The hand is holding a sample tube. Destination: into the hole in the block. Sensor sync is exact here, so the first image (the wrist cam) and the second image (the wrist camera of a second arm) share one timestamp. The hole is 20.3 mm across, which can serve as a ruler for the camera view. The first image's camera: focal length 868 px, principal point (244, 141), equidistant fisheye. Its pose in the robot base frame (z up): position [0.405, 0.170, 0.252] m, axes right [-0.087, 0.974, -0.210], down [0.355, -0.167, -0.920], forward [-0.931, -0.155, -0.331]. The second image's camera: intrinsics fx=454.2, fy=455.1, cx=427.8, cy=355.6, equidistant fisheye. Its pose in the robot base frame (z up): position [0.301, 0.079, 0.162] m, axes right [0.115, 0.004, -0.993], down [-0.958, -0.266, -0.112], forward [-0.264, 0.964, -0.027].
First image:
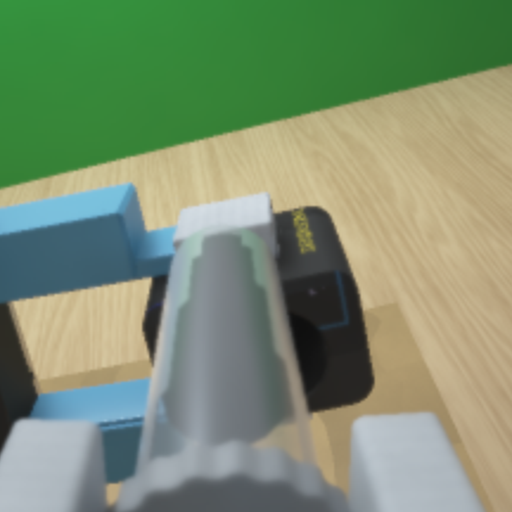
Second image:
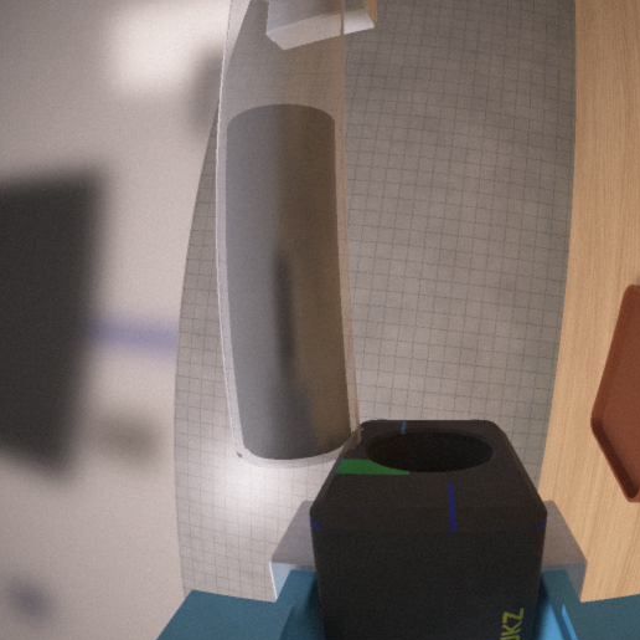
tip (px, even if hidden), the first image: (223, 274)
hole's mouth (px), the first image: (275, 360)
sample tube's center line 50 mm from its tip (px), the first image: (226, 397)
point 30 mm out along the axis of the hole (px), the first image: (284, 445)
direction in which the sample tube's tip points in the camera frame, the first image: [-0.03, -0.17, 0.99]
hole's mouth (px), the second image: (429, 447)
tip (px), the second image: (298, 448)
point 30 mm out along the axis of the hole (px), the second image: (429, 254)
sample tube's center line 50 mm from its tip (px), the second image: (281, 120)
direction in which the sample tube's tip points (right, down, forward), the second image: [0.05, 0.99, 0.11]
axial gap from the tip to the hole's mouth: 1.3 mm
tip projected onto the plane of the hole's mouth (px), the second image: (299, 456)
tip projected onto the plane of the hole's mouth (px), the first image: (223, 271)
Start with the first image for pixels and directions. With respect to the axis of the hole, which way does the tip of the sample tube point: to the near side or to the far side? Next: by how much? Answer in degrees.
far side, 3°
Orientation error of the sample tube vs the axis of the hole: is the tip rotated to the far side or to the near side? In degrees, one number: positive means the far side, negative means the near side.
3
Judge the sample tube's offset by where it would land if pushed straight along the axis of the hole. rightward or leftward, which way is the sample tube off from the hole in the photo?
leftward
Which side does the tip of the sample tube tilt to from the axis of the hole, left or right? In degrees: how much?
left, 1°
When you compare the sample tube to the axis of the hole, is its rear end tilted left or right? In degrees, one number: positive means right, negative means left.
1
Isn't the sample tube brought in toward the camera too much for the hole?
Yes
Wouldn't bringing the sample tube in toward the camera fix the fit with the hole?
No
